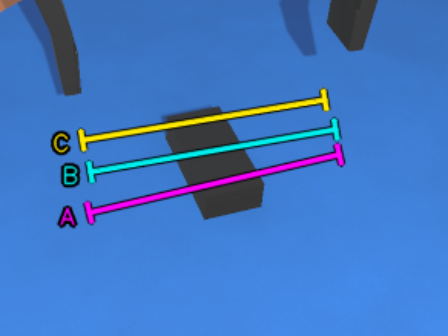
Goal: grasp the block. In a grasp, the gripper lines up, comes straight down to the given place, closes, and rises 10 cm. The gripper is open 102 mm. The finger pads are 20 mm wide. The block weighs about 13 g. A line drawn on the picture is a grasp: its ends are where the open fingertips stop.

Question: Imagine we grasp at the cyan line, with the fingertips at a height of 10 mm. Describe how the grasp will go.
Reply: It's held firmly, and lifts cleanly.
